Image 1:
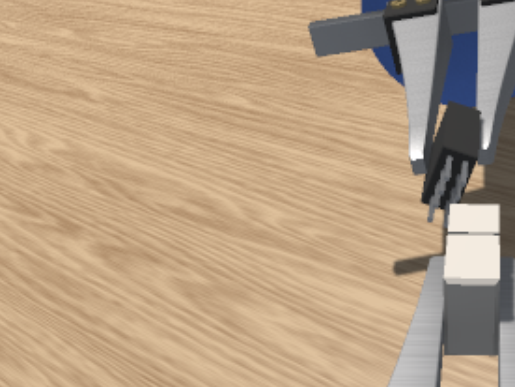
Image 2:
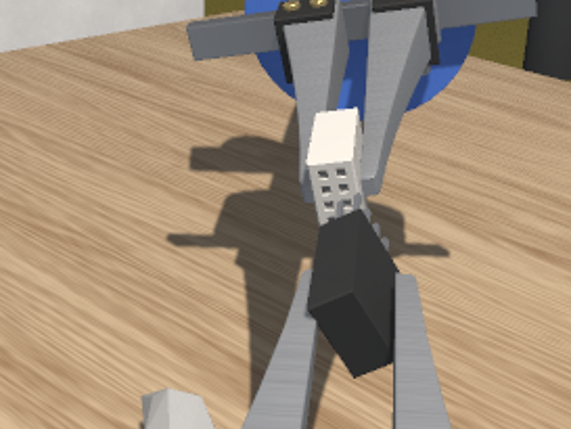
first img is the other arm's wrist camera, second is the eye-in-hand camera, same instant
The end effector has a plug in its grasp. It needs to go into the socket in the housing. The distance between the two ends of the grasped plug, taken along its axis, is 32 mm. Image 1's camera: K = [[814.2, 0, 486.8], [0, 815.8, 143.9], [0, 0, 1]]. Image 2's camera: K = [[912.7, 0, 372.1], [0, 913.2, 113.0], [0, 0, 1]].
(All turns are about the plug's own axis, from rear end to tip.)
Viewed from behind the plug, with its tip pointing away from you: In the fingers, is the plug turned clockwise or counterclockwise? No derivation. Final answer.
Counterclockwise

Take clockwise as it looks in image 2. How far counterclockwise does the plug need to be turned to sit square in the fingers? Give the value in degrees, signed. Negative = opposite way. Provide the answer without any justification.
-30

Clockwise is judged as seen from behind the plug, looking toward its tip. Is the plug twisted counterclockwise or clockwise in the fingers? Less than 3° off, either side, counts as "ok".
Counterclockwise
